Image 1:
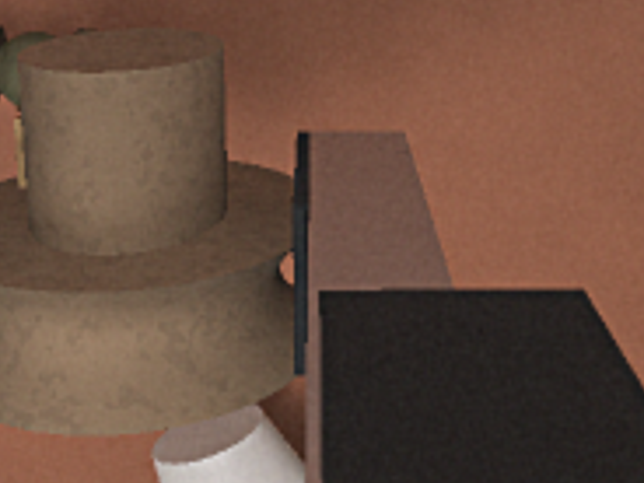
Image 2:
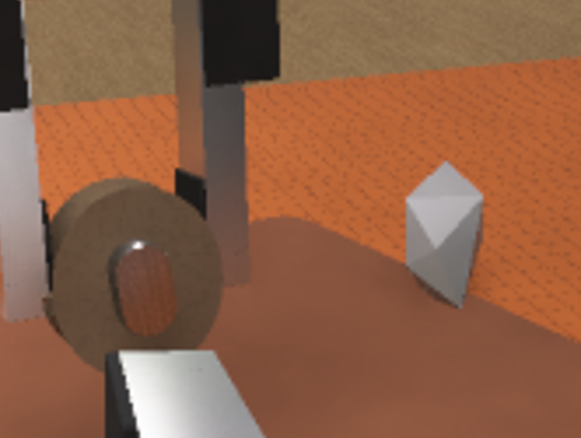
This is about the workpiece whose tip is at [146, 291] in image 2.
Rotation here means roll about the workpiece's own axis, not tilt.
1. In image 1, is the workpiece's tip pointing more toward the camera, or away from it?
Away
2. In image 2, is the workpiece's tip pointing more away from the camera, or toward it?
Toward
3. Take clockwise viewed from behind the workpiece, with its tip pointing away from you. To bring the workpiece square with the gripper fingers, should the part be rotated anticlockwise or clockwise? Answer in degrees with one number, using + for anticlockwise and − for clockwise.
+7
